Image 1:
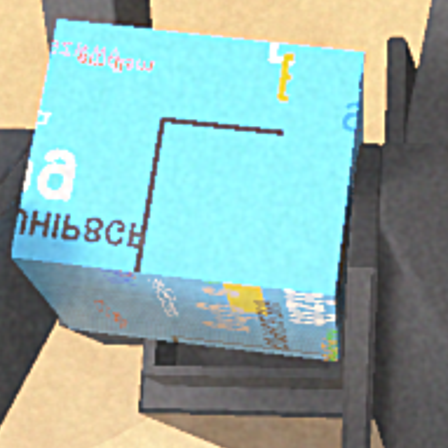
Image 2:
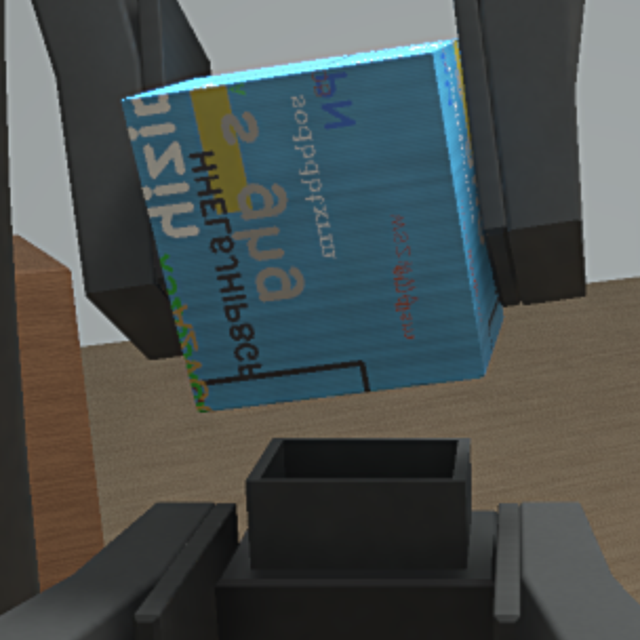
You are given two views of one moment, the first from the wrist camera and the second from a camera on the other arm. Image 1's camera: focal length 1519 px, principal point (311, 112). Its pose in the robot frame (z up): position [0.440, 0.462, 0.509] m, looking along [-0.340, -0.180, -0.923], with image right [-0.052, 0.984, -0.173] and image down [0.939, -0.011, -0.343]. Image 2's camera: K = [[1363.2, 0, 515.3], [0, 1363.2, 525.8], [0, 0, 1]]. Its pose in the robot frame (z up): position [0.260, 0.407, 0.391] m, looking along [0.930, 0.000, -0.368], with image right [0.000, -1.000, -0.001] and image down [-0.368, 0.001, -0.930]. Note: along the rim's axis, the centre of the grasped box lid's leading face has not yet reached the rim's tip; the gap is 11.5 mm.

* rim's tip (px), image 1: (244, 300)
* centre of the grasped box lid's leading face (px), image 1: (219, 241)
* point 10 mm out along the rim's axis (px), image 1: (224, 283)
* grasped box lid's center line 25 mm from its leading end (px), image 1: (196, 169)
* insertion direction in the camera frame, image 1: [0.18, 0.30, 0.94]
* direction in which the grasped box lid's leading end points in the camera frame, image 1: [0.03, 0.35, 0.94]
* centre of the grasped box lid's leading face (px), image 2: (360, 364)
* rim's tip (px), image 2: (363, 458)
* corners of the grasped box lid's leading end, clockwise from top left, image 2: (255, 352), (504, 320), (485, 378), (197, 414)
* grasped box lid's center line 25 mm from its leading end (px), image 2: (312, 117)
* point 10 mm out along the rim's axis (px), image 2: (360, 368)
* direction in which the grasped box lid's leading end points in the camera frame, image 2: [0.15, 0.92, 0.37]
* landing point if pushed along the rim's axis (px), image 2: (364, 469)
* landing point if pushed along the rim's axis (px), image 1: (242, 263)

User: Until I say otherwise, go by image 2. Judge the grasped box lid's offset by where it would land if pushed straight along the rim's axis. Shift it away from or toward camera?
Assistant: Away

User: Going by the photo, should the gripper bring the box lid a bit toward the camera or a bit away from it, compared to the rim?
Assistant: A bit away from the camera, 4 mm.

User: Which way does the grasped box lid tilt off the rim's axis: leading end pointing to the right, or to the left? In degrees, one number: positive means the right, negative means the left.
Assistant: +9

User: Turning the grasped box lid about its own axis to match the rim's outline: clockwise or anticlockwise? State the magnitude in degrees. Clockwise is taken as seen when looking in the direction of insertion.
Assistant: anticlockwise, 4°

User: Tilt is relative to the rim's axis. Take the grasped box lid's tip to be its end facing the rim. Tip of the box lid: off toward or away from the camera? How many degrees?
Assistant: Away, 2°

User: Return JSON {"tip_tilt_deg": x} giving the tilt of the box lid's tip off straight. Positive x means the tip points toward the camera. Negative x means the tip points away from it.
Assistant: {"tip_tilt_deg": -2}

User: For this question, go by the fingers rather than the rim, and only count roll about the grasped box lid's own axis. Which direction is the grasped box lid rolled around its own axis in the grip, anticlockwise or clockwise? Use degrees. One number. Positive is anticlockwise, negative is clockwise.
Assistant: -4

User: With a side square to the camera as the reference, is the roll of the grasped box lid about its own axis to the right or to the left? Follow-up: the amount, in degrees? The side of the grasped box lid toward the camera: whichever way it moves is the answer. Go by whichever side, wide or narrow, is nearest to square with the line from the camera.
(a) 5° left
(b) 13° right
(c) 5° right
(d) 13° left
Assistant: d

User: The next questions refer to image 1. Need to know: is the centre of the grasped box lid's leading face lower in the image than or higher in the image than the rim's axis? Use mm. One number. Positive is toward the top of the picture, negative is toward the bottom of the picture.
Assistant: +4
